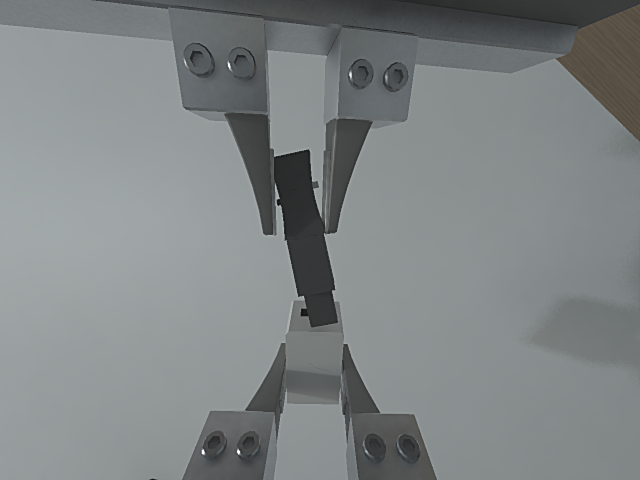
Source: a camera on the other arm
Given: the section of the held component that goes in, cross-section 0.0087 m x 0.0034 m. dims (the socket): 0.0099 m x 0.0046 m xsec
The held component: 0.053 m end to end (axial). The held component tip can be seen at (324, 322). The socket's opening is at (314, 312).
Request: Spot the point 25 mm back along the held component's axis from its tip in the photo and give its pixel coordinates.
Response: (308, 248)

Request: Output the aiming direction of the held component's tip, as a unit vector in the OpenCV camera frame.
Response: [0.20, 0.97, 0.17]

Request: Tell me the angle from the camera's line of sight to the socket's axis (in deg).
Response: 53

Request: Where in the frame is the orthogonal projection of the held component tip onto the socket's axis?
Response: (314, 306)

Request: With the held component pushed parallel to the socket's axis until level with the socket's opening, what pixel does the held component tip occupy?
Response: (324, 329)

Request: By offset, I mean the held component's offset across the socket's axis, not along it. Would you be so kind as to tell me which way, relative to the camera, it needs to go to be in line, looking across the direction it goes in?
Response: Away from the camera

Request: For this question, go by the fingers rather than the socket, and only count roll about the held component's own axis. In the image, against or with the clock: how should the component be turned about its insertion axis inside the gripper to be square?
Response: against the clock

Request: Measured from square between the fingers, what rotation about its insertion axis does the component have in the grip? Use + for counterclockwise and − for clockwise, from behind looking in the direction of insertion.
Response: -11°

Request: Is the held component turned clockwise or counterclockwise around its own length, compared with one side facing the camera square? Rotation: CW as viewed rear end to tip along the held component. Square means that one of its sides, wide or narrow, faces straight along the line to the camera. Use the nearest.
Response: Clockwise

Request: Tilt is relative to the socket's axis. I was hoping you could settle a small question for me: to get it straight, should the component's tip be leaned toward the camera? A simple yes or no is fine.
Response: No

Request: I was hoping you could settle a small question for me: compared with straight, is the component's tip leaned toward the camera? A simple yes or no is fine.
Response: Yes

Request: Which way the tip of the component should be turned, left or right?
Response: It should be turned to the left.

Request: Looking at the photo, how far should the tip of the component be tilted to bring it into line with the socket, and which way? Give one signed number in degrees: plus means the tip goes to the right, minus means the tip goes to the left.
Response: -13°

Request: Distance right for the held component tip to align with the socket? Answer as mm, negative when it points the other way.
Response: -3.5

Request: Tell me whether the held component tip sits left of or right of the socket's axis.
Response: Right
